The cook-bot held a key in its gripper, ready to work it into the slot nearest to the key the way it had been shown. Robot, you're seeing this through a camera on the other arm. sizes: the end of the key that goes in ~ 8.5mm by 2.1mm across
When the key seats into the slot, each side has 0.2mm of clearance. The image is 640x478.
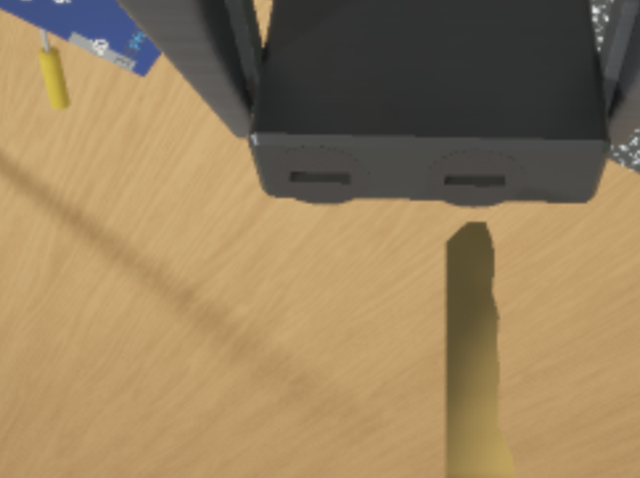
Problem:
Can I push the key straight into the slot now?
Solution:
Not yet. Tilt the key's back end 8.5 degrees toward the viewer, pivoting on its tip. Then guide it straight in.
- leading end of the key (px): [476, 224]
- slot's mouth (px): [475, 180]
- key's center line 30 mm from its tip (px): [479, 450]
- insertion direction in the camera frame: [0.01, -0.83, 0.55]
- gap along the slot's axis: 7.5 mm
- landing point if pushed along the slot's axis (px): [475, 180]
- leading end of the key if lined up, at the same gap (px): [476, 224]
